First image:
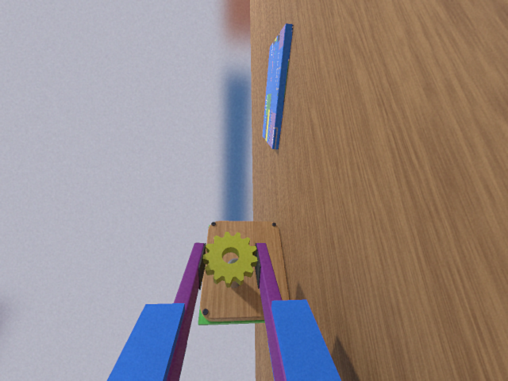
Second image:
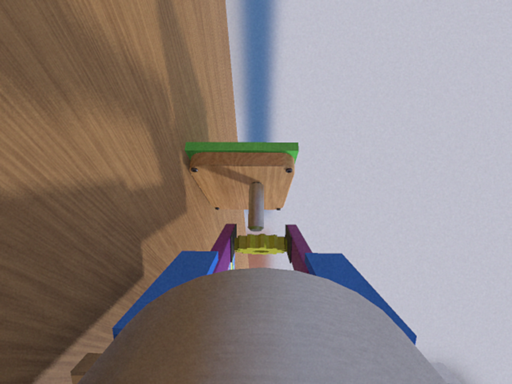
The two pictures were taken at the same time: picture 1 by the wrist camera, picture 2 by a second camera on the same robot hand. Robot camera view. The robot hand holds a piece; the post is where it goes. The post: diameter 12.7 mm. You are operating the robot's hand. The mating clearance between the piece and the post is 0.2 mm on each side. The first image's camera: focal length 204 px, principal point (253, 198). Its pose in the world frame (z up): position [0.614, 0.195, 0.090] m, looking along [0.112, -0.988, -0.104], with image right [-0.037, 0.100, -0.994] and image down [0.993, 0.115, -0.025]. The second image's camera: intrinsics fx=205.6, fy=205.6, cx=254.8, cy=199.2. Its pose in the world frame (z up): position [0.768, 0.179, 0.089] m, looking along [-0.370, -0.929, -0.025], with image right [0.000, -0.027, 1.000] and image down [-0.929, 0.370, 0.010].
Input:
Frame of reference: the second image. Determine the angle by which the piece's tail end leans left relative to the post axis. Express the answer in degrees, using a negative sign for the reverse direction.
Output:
0

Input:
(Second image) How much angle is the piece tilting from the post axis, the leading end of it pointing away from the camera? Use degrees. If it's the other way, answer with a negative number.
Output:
0

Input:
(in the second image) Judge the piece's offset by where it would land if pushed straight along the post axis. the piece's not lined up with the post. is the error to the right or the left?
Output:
to the right

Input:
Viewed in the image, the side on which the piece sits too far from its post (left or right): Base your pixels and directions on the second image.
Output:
Right

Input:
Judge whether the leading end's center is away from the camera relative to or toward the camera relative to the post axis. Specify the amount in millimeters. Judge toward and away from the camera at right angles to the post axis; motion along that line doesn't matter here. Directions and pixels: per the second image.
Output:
Away, 1 mm
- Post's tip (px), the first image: (235, 264)
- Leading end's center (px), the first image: (230, 260)
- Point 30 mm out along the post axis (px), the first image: (236, 247)
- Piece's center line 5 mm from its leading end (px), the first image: (230, 257)
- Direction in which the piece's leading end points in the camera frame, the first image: [-0.10, 0.65, 0.76]
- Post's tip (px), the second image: (255, 230)
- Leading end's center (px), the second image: (260, 239)
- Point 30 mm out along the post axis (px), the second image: (255, 271)
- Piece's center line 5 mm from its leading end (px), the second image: (260, 245)
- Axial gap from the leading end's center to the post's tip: 6 mm
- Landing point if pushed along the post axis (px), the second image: (260, 230)
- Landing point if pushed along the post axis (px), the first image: (230, 263)
